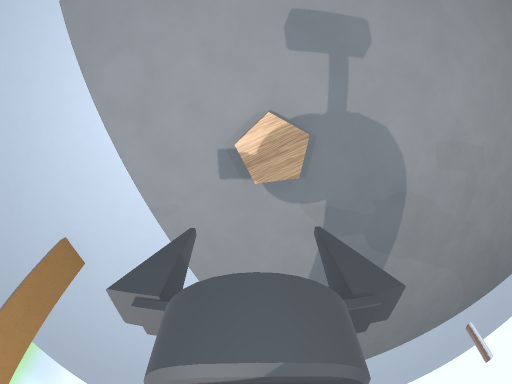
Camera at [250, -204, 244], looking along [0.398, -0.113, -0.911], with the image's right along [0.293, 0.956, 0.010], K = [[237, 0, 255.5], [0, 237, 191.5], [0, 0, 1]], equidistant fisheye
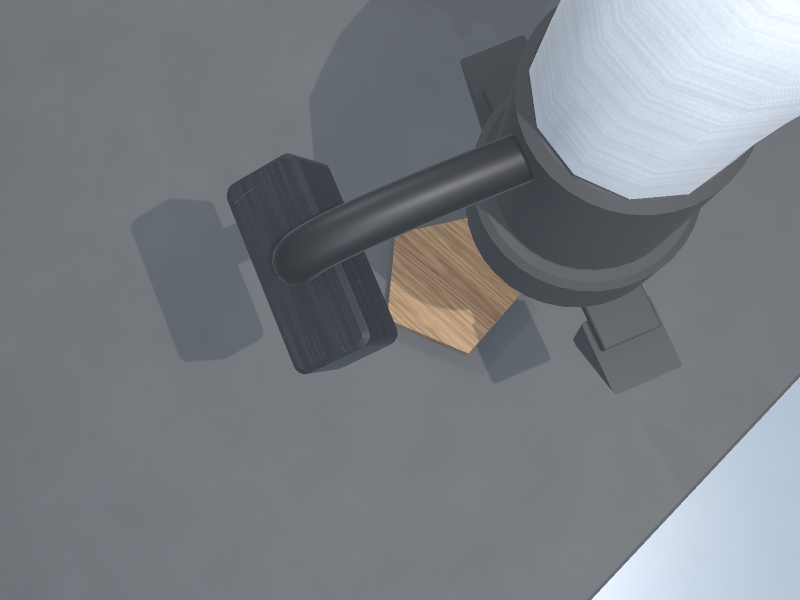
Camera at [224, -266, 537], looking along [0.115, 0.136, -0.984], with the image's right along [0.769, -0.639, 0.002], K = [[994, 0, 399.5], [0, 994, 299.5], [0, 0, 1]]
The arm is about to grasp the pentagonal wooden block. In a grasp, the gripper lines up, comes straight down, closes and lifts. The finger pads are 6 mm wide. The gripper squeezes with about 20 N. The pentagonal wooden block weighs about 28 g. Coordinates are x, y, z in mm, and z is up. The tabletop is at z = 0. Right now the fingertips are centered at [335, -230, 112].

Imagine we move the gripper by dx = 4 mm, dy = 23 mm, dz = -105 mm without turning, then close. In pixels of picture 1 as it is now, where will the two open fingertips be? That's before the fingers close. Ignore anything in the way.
[238, 174] and [313, 173]

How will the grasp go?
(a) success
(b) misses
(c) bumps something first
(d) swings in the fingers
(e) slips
a

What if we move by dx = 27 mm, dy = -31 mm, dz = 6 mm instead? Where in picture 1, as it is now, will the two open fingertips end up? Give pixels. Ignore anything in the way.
[173, 271] and [281, 273]

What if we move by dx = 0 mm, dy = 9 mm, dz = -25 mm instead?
[213, 210] and [318, 208]

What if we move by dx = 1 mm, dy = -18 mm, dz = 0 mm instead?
[174, 238] and [289, 238]

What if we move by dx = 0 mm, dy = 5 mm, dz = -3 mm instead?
[203, 227] and [320, 225]
